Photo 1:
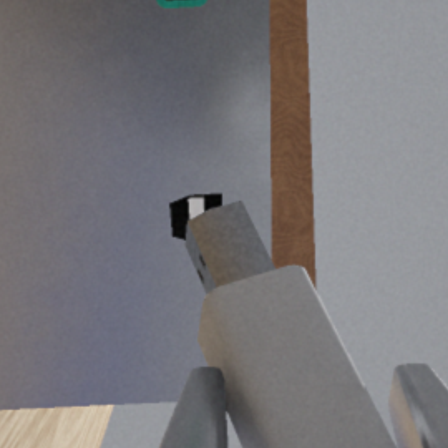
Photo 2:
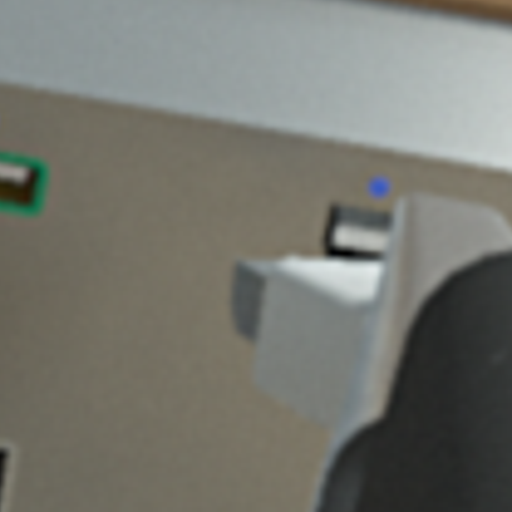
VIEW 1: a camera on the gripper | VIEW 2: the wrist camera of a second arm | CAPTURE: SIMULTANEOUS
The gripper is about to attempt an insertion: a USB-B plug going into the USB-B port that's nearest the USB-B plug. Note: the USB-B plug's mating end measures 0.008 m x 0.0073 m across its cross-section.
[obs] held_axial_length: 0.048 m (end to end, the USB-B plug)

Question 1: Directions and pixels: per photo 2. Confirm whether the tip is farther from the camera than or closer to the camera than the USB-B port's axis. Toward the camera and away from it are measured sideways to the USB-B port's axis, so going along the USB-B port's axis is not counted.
Closer
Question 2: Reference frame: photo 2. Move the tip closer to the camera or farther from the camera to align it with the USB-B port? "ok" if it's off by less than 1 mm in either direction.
Farther
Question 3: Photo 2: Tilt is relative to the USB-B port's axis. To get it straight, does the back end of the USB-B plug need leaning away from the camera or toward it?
Away from the camera
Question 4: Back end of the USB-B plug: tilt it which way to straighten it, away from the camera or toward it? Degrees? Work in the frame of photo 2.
Away from the camera, 17°
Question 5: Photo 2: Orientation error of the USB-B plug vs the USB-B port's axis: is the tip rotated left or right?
Left
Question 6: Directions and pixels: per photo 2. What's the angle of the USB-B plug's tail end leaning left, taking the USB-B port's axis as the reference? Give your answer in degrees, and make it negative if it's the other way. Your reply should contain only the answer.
-27
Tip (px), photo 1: (212, 224)
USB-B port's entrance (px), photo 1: (196, 218)
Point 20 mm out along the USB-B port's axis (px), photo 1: (198, 300)
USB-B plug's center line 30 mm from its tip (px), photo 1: (310, 436)
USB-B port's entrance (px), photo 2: (365, 244)
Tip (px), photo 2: (266, 297)
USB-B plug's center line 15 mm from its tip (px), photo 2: (335, 335)
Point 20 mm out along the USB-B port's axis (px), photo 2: (365, 348)
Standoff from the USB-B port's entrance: 17.6 mm
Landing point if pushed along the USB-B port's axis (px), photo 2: (270, 207)
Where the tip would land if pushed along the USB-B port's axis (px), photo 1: (209, 158)
